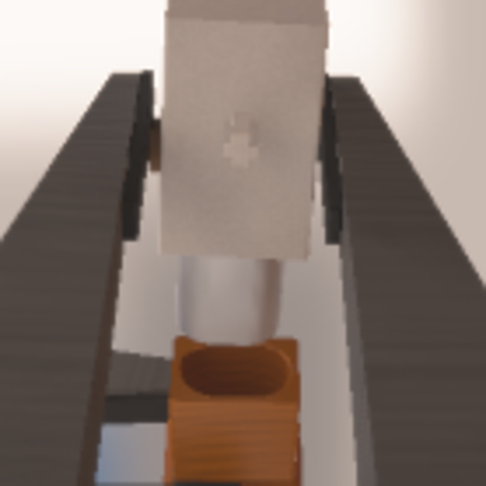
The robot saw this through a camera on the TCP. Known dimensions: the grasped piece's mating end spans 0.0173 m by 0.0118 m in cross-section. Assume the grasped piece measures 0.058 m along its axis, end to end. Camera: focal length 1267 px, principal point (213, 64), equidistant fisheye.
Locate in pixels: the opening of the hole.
(235, 368)
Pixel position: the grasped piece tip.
(227, 324)
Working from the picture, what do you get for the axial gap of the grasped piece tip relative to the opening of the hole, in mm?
9.0
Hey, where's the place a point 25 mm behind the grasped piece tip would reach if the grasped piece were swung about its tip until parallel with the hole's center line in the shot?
(230, 204)
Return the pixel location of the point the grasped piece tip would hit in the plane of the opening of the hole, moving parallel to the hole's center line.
(227, 363)
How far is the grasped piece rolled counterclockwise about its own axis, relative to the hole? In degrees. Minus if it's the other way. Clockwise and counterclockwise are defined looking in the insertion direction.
0
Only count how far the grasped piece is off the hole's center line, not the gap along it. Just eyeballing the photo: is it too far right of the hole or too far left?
It's too far left.
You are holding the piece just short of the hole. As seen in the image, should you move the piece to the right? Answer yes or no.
Yes
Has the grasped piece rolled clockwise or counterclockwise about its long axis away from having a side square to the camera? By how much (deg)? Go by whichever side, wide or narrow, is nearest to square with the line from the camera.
1° counterclockwise
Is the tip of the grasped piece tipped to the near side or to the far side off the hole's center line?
near side
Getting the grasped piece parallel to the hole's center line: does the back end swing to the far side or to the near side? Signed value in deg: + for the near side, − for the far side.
5
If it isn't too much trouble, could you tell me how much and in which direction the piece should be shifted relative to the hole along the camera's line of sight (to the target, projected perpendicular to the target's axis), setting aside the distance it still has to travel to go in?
1.3 mm toward the camera
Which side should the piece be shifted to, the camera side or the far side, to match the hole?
The camera side, 1.3 mm.
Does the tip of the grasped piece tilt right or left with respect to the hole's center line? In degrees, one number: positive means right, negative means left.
-2
